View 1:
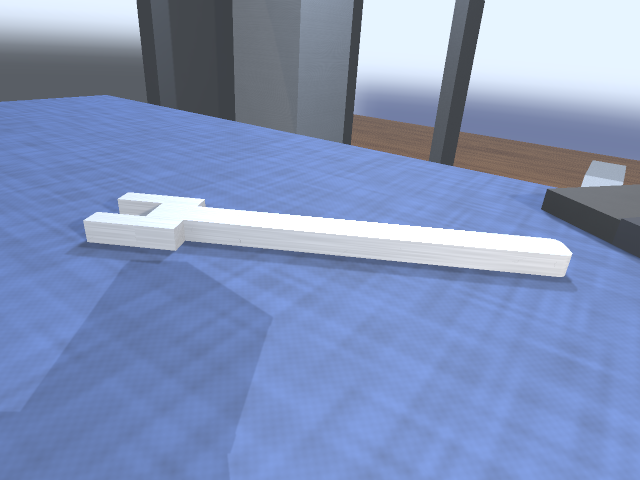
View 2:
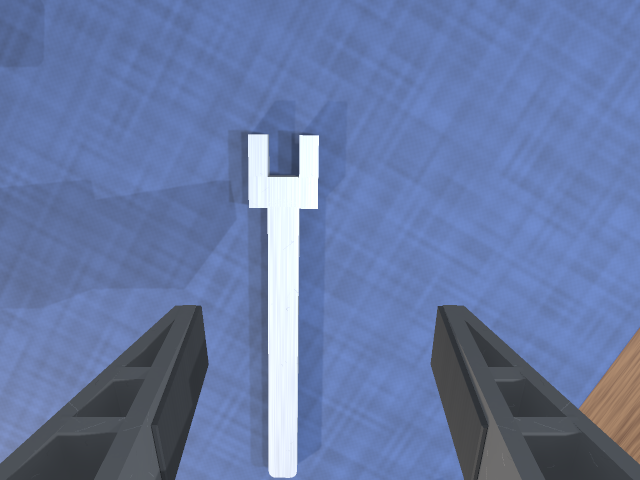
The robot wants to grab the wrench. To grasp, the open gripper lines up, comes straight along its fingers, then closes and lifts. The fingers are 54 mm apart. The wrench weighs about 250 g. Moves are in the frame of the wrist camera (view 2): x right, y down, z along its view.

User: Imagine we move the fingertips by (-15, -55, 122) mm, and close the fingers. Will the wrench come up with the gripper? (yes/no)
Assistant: no

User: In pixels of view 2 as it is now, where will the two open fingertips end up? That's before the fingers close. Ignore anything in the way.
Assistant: (231, 172) and (345, 172)

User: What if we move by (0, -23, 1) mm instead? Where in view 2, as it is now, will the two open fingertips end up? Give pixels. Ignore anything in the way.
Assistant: (206, 239) and (433, 239)

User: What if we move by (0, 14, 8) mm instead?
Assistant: (212, 383) and (426, 383)

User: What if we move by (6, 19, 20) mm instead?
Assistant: (241, 391) and (438, 391)

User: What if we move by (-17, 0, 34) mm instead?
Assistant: (174, 314) and (352, 314)
